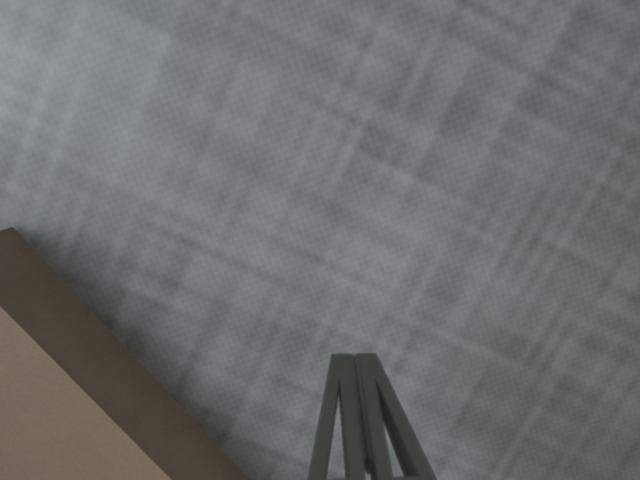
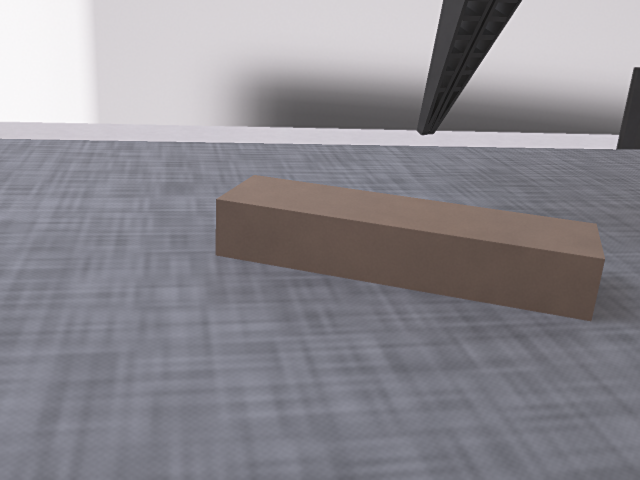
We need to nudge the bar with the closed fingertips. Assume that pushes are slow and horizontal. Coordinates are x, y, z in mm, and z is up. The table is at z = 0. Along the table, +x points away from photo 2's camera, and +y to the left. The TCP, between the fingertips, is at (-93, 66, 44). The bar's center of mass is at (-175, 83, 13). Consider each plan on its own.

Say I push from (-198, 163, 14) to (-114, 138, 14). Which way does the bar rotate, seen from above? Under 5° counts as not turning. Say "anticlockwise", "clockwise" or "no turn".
clockwise

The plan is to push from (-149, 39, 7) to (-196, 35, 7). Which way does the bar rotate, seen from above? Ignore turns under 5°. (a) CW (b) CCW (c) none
a

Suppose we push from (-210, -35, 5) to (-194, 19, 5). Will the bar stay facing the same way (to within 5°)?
Yes

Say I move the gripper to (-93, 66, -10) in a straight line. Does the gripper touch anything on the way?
Yes

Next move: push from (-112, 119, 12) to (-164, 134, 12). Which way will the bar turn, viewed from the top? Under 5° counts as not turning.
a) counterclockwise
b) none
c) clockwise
a

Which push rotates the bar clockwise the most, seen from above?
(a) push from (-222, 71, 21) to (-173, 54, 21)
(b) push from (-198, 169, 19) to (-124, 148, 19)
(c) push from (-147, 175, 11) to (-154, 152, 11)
(b)

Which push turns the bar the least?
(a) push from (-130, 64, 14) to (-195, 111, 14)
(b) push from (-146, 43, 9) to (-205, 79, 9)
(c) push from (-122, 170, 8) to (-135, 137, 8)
(c)

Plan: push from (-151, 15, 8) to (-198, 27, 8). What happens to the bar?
It slides, and turns clockwise by about 20° (seen from above).

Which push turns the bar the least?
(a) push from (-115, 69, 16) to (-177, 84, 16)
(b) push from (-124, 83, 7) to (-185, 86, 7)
(a)
